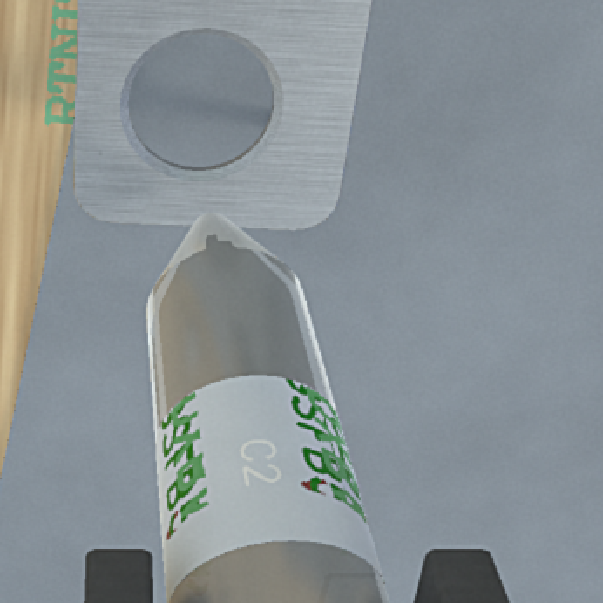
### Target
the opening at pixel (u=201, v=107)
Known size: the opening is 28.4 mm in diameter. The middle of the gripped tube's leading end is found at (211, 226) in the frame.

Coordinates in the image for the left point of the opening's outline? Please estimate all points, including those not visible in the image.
(129, 121)
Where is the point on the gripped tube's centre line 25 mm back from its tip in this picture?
(226, 314)
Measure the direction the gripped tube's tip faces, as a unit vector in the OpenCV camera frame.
[-0.03, -0.58, 0.82]
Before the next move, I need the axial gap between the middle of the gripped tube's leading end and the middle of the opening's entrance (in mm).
14.4
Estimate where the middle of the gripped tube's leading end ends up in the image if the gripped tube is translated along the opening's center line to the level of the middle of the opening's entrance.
(205, 193)
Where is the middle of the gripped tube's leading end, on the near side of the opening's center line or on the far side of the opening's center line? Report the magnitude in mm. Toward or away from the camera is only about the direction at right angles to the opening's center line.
18.3 mm to the far side
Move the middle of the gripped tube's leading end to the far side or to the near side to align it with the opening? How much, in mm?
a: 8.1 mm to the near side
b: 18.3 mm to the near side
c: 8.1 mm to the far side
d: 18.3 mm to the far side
b
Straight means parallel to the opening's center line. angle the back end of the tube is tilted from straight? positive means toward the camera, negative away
-8°
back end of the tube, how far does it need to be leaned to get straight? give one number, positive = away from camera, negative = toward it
-8°
